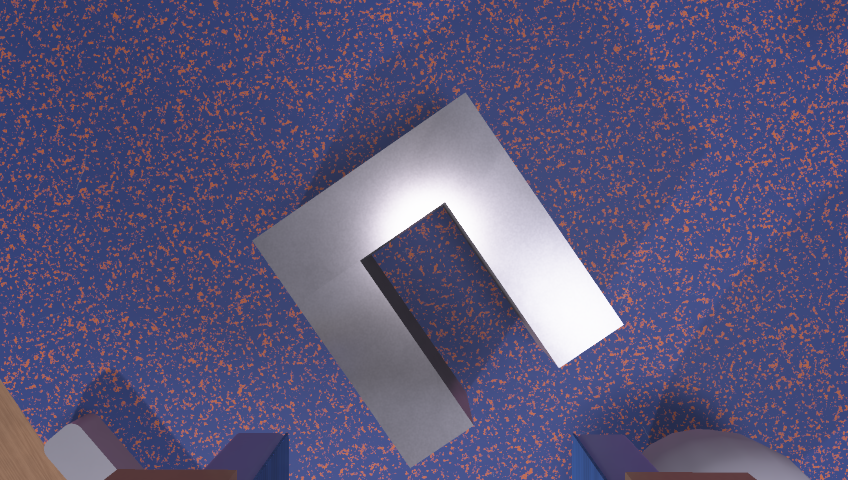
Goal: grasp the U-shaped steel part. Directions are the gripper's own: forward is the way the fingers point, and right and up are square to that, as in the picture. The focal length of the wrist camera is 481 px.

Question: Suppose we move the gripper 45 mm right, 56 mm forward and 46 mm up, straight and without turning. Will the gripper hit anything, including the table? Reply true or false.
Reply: true

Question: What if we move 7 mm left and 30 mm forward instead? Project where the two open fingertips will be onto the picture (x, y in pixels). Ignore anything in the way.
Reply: (295, 422) and (522, 423)
